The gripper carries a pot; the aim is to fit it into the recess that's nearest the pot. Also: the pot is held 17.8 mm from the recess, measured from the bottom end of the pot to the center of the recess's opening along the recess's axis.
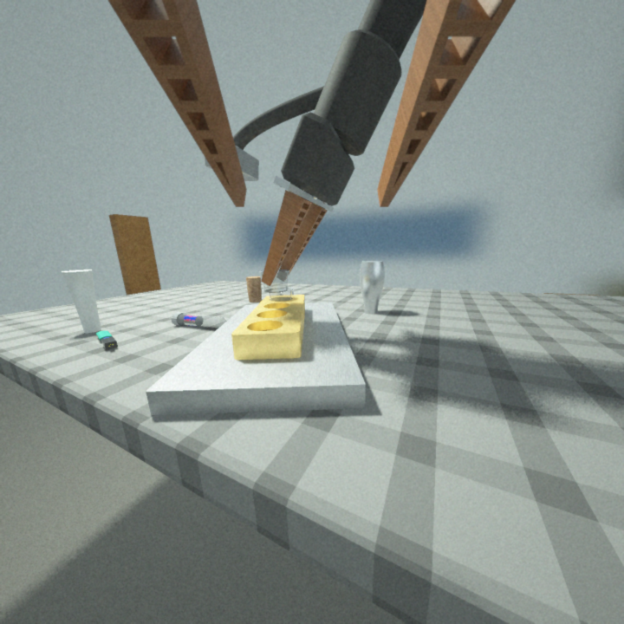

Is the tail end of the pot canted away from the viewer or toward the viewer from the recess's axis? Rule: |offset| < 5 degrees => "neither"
neither
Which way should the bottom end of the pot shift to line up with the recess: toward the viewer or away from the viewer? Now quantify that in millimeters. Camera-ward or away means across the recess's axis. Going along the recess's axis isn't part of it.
Hard to tell from this view: somewhere between 16.0 mm toward and 7.0 mm away. I'd look again from closer, or from another side.
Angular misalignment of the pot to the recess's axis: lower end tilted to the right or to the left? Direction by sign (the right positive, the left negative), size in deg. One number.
0
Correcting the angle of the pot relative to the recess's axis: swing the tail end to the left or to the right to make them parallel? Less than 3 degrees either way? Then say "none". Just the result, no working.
none
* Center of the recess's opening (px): (277, 305)
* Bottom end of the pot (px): (275, 290)
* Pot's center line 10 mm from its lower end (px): (275, 282)
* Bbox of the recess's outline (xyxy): [263, 302, 290, 308]
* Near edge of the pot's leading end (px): (276, 292)
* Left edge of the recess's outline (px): (263, 306)
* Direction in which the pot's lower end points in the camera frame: [0.03, 0.97, 0.25]
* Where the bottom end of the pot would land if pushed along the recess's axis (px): (276, 305)
